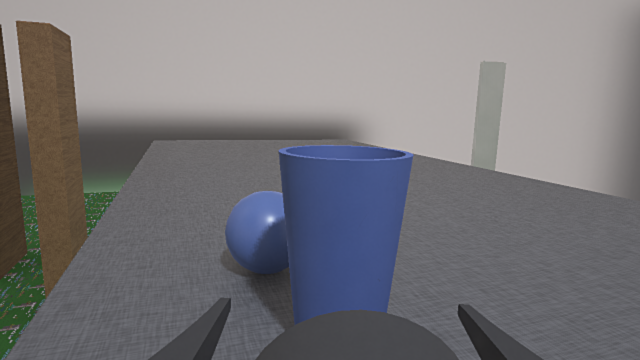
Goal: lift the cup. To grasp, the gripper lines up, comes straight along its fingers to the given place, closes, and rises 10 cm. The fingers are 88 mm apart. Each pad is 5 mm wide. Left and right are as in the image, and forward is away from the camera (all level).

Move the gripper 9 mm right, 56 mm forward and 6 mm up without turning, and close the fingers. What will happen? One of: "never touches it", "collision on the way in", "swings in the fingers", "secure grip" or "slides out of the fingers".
secure grip

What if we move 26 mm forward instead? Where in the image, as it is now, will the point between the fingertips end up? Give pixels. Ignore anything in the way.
(340, 277)

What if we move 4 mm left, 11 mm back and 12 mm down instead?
(335, 349)

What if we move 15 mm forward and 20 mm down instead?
(340, 331)

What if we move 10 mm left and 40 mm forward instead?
(319, 264)

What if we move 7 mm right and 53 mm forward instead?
(350, 255)

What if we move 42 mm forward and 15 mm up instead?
(340, 235)

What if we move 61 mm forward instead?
(337, 249)
